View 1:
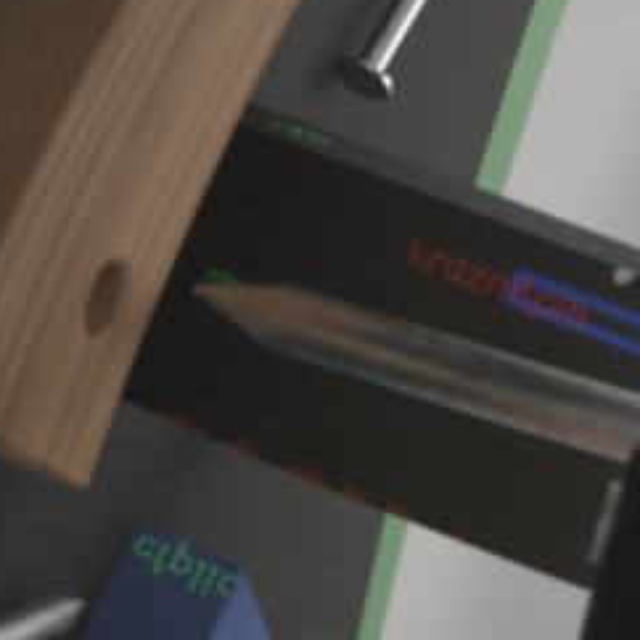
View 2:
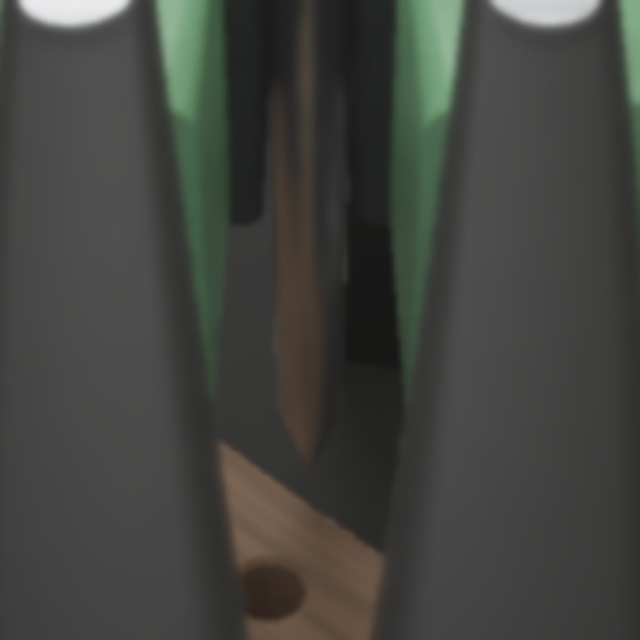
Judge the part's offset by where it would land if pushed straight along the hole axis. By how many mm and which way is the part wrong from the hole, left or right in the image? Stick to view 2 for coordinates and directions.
3.5 mm right
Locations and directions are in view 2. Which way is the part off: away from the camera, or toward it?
away
